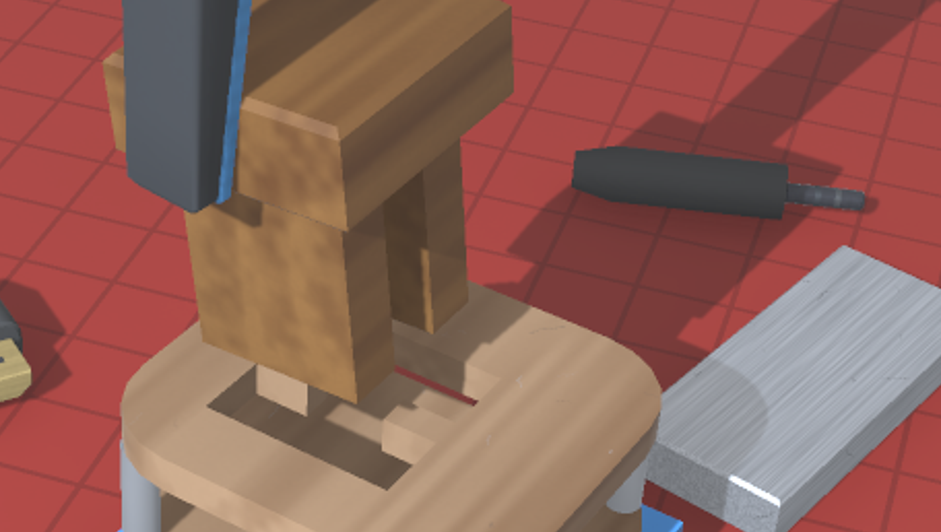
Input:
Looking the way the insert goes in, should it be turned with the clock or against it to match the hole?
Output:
Against it
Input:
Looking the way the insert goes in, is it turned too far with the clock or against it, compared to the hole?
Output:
With it
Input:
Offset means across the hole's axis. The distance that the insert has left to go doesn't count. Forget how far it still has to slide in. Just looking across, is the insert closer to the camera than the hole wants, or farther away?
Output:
farther away
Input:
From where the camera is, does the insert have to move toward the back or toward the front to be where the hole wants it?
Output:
front
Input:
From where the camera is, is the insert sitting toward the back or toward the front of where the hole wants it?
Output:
back
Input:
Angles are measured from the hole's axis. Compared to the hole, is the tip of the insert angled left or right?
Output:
Right.
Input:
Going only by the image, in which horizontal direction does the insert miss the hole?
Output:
Leftward
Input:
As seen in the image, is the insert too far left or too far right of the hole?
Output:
Too far left
